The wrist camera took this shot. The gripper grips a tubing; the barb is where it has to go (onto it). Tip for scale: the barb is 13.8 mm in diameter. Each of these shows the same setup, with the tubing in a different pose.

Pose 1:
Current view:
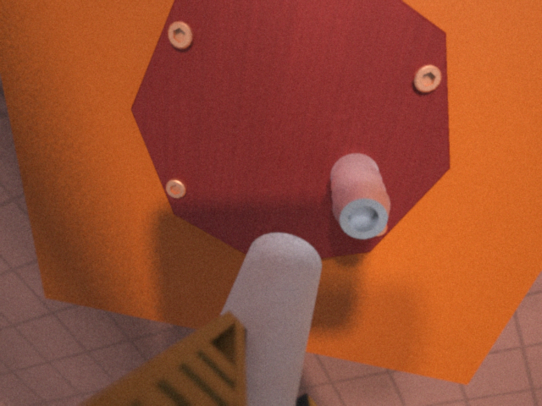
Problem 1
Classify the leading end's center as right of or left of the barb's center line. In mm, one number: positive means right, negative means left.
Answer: -18.5
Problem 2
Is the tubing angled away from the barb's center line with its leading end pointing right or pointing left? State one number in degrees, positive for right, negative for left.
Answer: 8
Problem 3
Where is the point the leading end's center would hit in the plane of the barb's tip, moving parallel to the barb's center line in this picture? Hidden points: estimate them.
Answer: [285, 256]
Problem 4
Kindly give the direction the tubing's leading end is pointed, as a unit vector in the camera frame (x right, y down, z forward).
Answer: [0.25, -0.58, 0.78]
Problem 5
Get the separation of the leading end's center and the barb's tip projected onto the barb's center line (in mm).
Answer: 1.9 mm

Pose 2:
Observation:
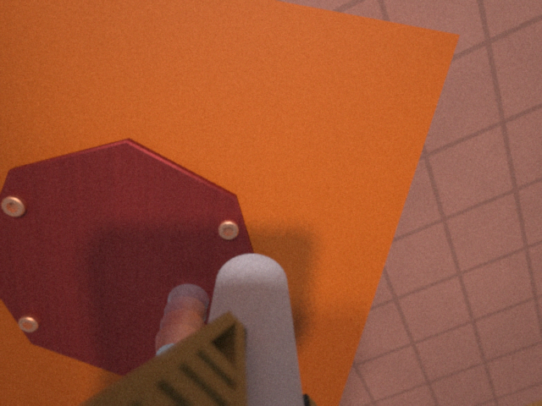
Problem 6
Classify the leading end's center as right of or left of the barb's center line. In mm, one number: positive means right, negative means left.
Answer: 17.6
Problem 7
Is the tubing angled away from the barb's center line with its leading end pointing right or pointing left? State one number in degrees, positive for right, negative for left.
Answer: 2
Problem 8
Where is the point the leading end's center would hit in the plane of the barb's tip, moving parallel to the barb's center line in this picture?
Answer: [251, 283]
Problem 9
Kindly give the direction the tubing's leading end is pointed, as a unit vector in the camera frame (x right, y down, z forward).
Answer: [-0.03, -0.37, 0.93]
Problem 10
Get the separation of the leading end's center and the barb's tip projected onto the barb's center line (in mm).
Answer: 0.5 mm

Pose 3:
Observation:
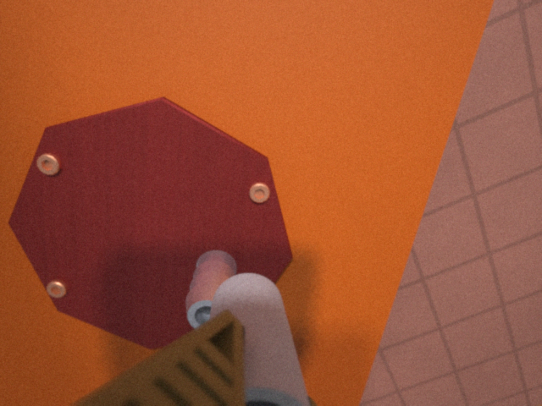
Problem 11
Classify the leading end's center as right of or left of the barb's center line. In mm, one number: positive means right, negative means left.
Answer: 10.3
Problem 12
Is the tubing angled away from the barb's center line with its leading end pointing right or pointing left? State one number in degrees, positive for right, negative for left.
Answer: -2
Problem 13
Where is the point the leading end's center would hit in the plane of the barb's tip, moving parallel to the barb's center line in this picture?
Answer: [247, 296]
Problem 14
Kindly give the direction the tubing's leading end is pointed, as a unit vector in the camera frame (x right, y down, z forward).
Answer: [-0.09, -0.19, 0.98]
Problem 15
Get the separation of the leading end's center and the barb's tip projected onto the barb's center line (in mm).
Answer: 4.2 mm

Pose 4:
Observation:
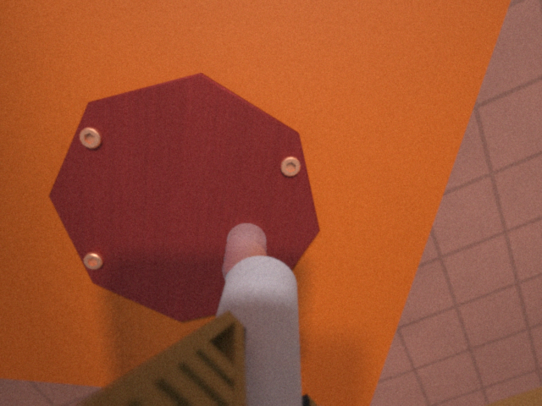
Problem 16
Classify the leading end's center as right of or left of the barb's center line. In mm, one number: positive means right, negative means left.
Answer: 4.7
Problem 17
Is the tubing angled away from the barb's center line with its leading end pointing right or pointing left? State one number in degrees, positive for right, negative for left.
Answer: 4
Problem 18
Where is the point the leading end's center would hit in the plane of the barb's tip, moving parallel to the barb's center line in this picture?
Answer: [261, 264]
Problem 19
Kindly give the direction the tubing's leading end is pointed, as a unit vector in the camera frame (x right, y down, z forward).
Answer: [0.04, -0.35, 0.94]
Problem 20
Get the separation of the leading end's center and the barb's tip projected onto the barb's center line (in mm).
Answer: 10.8 mm

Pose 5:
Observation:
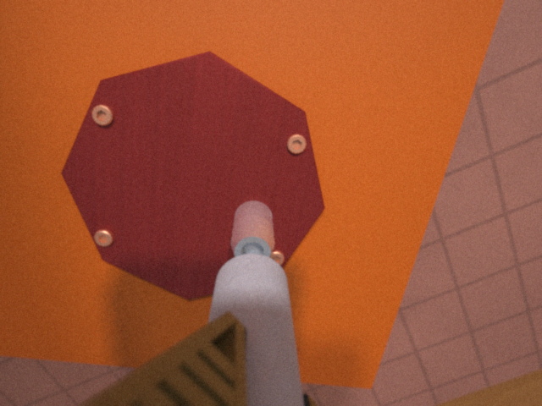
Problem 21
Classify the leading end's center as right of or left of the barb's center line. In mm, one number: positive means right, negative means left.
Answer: 0.0
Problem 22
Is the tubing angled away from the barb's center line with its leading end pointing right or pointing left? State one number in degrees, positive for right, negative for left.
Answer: 0
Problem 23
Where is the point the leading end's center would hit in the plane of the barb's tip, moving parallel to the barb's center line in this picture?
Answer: [252, 252]
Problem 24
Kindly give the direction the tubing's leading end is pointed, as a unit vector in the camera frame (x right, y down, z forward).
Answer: [-0.03, -0.37, 0.93]
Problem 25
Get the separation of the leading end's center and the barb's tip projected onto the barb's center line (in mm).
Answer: 16.6 mm
